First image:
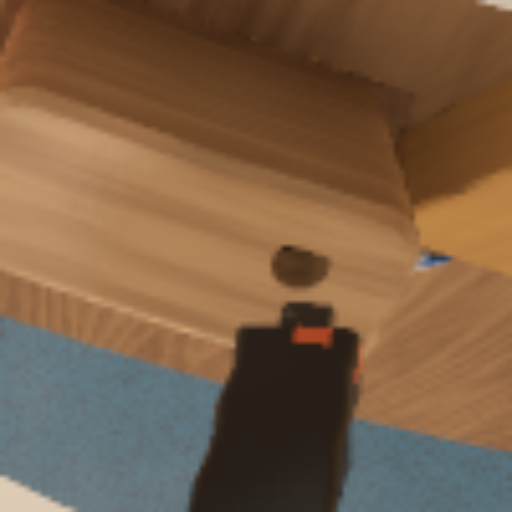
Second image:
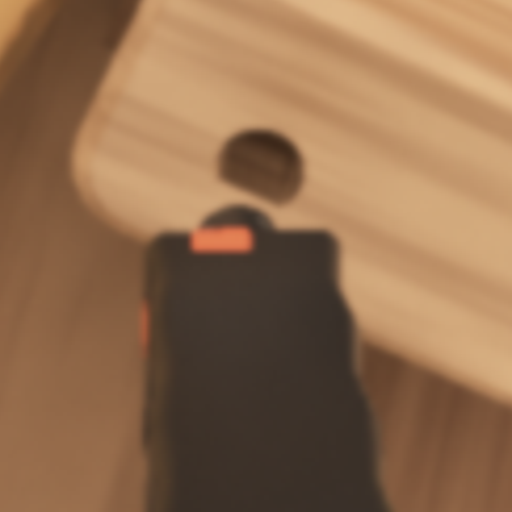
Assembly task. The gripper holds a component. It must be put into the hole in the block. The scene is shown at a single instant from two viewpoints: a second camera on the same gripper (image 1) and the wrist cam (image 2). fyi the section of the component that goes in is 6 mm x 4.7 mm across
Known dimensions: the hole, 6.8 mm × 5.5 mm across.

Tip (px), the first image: [308, 315]
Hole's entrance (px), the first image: [300, 265]
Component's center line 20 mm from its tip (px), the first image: [286, 422]
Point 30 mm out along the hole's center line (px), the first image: [319, 407]
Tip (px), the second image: [236, 242]
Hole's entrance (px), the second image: [259, 170]
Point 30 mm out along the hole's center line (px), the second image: [200, 359]
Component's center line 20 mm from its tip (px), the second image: [250, 369]
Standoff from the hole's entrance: 0.012 m
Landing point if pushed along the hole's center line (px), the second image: [257, 174]
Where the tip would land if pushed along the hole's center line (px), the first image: [301, 262]

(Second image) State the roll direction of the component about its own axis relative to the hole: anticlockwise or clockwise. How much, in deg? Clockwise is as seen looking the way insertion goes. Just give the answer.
23° anticlockwise

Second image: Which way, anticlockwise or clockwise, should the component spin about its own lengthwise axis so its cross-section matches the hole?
Clockwise

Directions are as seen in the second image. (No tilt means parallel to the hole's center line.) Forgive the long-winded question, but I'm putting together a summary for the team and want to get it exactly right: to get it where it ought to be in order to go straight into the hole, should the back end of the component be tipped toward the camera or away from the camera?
Away

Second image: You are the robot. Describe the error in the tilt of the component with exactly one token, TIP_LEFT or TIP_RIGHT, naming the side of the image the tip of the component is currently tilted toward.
TIP_LEFT

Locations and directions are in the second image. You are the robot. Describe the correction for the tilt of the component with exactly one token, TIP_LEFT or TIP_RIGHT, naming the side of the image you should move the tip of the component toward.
TIP_RIGHT

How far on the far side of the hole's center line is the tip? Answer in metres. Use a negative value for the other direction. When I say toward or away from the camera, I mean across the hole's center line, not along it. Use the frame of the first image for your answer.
0.000
